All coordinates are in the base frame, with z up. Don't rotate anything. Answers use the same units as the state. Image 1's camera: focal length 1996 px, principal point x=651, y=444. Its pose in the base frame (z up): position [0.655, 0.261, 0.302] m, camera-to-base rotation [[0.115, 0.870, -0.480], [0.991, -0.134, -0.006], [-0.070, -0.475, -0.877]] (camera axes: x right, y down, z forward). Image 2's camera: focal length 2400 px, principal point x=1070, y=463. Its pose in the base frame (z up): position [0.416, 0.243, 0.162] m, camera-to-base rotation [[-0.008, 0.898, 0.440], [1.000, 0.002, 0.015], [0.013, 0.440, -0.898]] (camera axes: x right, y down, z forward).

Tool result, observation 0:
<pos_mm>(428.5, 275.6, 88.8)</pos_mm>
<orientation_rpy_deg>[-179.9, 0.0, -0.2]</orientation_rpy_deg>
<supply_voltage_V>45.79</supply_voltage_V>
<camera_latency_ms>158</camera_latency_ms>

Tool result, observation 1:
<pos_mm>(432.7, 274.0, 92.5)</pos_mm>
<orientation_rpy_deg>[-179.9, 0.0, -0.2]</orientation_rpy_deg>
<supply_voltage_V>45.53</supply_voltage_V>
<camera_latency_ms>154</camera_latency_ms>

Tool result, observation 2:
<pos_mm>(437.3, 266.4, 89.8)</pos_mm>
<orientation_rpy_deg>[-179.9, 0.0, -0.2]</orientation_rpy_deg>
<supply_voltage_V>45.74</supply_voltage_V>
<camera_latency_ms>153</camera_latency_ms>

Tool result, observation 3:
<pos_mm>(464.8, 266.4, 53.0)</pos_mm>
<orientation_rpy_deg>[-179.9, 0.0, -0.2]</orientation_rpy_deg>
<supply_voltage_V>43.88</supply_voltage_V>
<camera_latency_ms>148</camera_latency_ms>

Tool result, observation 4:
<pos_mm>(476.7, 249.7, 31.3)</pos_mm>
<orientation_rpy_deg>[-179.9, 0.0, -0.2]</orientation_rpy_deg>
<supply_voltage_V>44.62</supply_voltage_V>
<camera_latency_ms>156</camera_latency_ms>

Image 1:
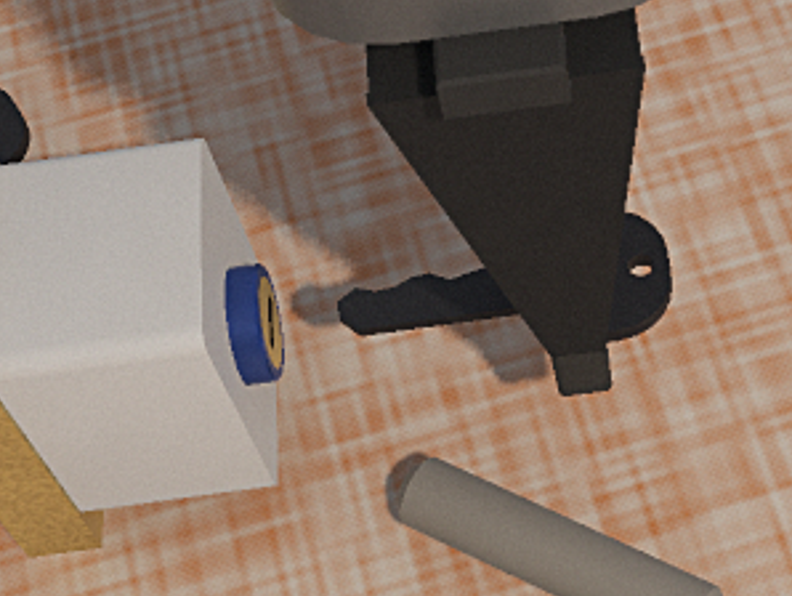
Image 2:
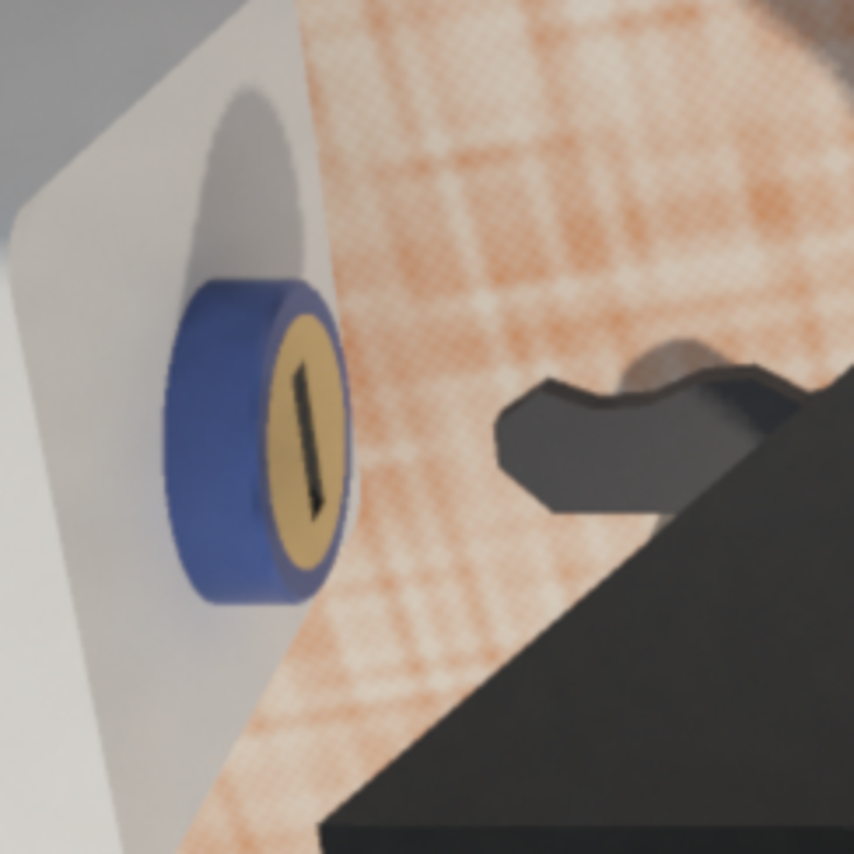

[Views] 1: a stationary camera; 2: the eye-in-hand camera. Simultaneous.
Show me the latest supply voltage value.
44.62 V
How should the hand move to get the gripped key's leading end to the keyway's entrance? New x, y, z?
(476.9, 238.6, 31.4)
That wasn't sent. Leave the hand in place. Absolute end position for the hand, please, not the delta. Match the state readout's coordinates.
(476.7, 249.7, 31.3)
